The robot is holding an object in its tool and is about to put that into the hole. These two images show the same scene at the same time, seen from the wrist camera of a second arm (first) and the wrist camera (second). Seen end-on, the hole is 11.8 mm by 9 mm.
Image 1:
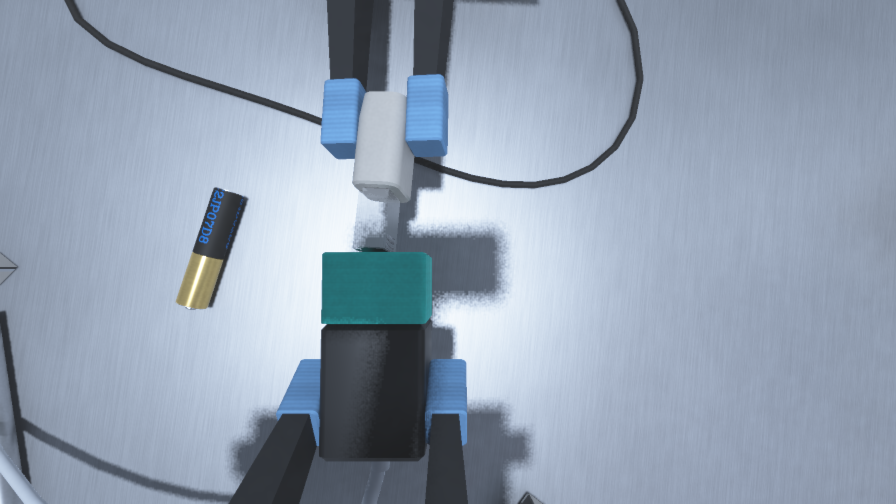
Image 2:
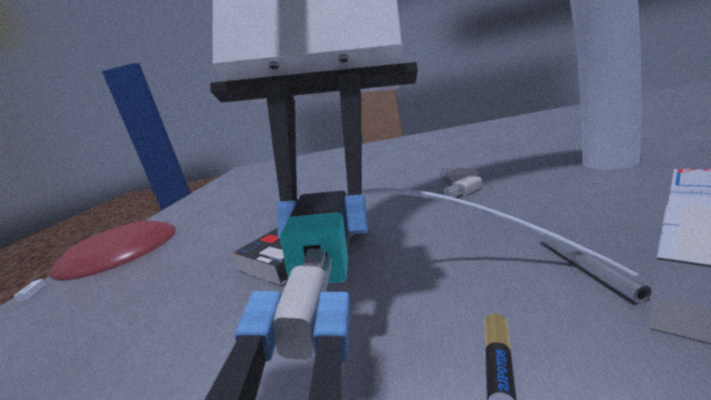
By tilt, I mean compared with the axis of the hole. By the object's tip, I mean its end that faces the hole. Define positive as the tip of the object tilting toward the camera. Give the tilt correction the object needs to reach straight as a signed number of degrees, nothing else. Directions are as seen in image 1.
-4.3

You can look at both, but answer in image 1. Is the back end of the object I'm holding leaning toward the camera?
No.

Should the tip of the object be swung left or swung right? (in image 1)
It should be swung right.

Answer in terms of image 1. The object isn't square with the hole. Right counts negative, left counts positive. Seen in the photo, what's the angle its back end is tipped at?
-5.0°

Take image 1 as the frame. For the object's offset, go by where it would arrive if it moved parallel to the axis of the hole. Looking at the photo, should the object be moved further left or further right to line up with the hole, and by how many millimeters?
Further right, 1 mm

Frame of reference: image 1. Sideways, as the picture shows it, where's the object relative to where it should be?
Too far left

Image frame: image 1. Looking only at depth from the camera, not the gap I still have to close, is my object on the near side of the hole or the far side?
It's on the far side.

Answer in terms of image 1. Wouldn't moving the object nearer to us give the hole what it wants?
Yes
